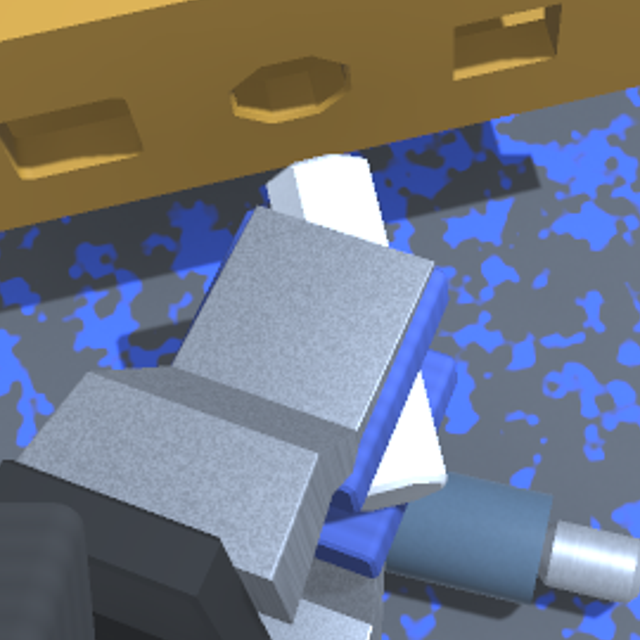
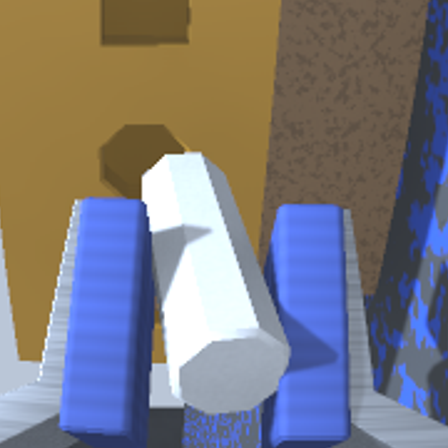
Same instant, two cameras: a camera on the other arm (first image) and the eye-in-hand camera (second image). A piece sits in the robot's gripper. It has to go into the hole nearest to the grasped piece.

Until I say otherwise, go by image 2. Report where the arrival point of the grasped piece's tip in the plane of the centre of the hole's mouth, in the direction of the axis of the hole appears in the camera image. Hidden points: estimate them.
(180, 161)

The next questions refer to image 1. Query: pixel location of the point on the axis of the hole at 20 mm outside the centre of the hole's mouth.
(325, 234)

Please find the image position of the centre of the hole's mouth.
(291, 90)

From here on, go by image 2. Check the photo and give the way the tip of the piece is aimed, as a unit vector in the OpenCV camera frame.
[-0.15, -0.45, 0.88]

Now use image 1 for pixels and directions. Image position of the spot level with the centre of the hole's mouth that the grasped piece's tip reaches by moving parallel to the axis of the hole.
(301, 111)

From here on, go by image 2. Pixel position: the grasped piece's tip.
(182, 188)

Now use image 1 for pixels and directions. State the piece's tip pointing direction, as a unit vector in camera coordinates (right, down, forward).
[-0.24, -0.91, 0.34]

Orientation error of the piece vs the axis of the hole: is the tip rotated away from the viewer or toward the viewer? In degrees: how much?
5° toward

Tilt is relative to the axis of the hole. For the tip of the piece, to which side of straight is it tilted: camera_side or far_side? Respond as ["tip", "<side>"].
["tip", "camera_side"]

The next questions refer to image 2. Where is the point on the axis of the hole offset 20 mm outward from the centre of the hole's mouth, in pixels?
(144, 230)

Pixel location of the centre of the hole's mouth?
(144, 165)

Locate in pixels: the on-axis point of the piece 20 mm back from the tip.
(202, 262)

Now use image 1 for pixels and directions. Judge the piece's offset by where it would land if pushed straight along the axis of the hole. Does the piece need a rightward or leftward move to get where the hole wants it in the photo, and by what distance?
Leftward, 1 mm

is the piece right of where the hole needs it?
yes

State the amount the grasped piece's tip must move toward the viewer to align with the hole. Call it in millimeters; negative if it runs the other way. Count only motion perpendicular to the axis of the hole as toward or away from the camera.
6

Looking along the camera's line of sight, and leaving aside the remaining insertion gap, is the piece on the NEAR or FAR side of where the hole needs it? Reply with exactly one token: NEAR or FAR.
FAR

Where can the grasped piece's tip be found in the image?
(317, 174)

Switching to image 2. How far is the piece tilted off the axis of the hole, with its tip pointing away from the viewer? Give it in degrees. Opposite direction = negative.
0

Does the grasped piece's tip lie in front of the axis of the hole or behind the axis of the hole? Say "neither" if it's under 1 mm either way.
neither

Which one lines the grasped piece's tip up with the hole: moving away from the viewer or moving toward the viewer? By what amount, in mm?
1 mm away
